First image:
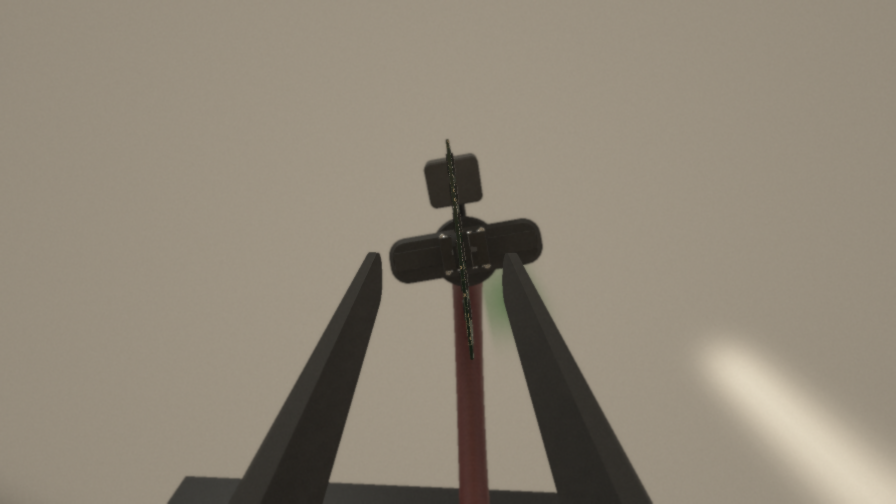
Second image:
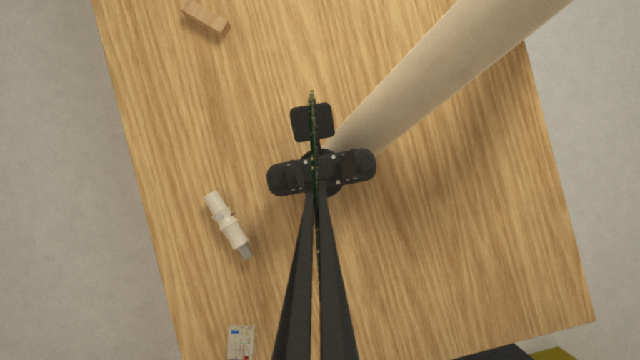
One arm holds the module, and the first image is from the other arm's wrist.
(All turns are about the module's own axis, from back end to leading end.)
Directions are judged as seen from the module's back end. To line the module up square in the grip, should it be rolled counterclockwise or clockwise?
Clockwise
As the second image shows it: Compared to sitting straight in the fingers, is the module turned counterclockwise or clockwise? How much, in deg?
3° counterclockwise
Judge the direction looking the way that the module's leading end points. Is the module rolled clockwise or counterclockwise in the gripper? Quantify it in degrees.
3° counterclockwise
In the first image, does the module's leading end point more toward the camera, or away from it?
Toward
